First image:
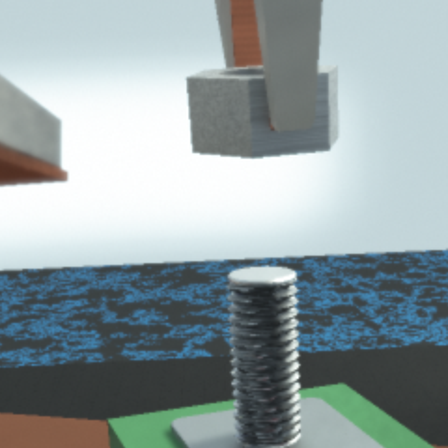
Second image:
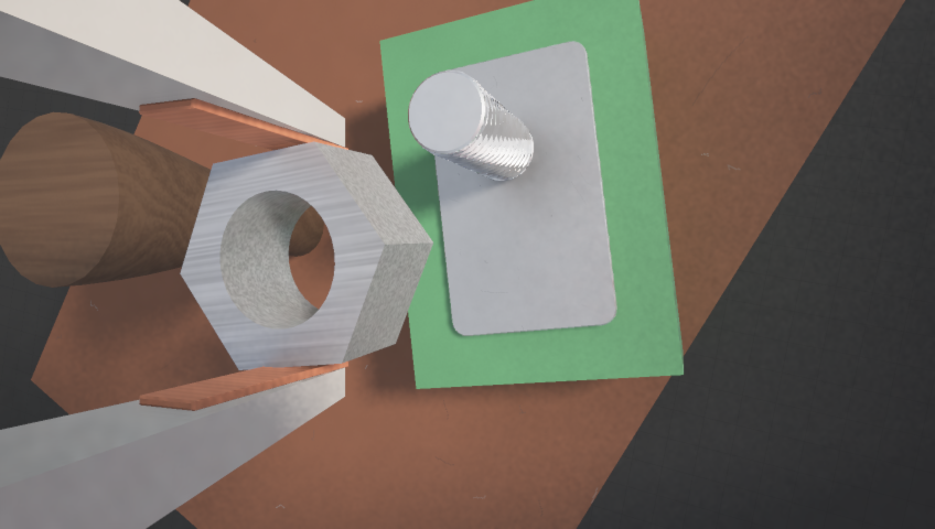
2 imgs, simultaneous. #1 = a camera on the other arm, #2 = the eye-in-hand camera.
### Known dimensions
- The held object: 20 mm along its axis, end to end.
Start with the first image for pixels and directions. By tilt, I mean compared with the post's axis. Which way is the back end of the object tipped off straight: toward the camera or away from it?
The back end is tipped toward the camera.
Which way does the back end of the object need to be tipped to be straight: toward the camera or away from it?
The back end needs to be tipped away from the camera.
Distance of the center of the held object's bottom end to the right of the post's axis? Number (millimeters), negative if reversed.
3.0
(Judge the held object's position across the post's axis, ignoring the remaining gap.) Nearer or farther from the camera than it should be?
nearer
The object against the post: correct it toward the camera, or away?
away
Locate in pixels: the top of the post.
(261, 273)
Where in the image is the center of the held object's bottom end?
(266, 146)
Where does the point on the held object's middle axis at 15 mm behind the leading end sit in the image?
(264, 91)
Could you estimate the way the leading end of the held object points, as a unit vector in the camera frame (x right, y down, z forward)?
[0.05, 0.93, 0.36]
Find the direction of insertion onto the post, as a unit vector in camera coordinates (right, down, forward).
[0.04, 0.95, 0.31]
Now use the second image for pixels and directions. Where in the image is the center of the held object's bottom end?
(337, 256)
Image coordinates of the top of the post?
(444, 111)
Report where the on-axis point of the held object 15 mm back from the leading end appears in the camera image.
(293, 258)
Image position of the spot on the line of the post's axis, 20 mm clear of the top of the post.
(414, 92)
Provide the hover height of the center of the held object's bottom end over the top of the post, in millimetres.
45.7 mm
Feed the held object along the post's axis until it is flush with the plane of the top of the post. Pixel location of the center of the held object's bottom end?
(424, 258)
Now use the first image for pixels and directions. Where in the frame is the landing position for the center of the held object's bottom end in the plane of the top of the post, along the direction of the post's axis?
(272, 302)
